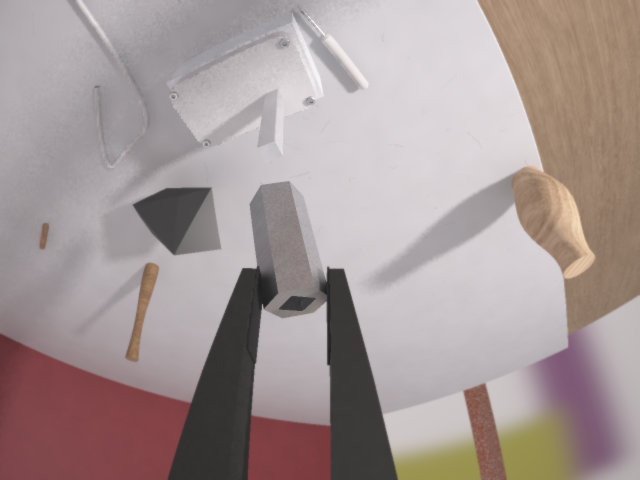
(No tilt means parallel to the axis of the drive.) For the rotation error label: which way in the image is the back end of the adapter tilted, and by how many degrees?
Right, 9°

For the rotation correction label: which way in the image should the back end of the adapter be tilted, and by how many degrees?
Left, 9°

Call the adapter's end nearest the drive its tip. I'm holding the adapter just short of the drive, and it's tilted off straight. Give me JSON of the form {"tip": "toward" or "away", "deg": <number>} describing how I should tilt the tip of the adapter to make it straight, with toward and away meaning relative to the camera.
{"tip": "away", "deg": 3}

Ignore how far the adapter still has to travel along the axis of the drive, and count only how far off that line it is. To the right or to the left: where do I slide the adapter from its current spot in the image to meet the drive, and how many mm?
To the left, 4.1 mm

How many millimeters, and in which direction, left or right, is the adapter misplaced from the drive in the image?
4.1 mm, right

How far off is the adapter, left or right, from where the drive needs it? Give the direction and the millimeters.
4.1 mm right

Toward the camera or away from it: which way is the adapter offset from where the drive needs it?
Away
